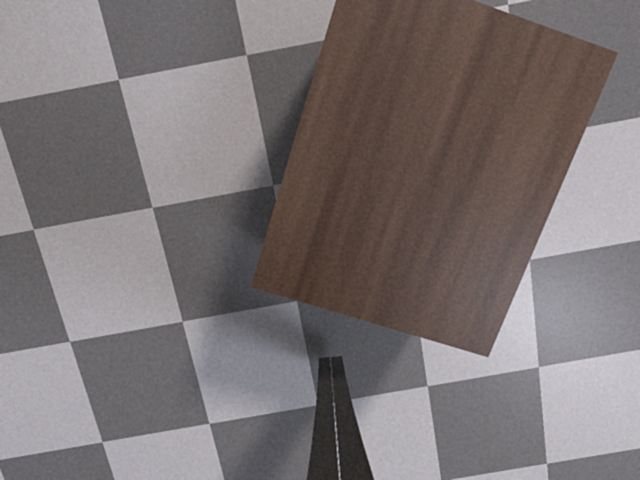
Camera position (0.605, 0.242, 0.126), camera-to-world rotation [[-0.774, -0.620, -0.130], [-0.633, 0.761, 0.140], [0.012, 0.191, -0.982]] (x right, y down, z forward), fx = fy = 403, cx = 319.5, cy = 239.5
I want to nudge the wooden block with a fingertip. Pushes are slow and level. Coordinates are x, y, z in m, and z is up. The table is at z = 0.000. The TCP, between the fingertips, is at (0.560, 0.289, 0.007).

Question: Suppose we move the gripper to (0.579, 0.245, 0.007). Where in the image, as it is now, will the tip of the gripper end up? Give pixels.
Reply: (376, 225)

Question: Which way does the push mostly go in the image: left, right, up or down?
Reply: up

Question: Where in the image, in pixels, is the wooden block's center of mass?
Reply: (404, 172)

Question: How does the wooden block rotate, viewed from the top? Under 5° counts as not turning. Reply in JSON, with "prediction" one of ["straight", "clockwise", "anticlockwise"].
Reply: {"prediction": "straight"}
